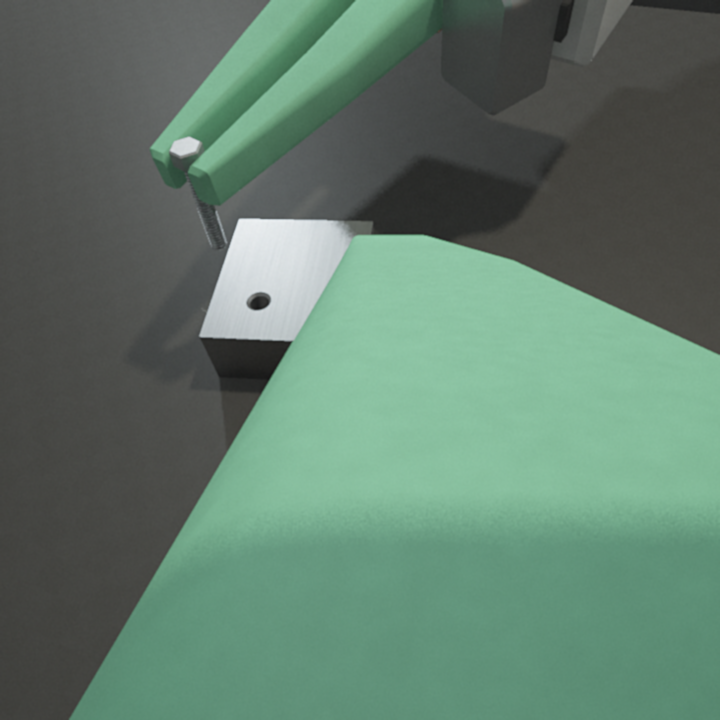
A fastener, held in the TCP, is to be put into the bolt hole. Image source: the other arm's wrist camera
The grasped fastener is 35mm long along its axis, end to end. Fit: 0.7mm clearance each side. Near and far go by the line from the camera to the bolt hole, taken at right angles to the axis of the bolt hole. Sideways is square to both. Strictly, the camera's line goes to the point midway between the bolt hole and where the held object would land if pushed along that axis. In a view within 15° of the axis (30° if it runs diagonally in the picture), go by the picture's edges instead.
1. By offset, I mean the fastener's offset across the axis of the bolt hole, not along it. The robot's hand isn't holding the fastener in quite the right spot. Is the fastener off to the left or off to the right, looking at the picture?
It's off to the left.

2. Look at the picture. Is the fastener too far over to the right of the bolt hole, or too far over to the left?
left

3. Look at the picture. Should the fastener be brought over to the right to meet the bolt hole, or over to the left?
right

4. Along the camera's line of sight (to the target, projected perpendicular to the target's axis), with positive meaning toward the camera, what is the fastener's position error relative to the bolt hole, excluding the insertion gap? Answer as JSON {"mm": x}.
{"mm": -11.3}

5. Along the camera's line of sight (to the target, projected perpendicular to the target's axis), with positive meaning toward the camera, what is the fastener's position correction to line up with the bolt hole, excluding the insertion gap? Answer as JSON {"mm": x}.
{"mm": 11.3}
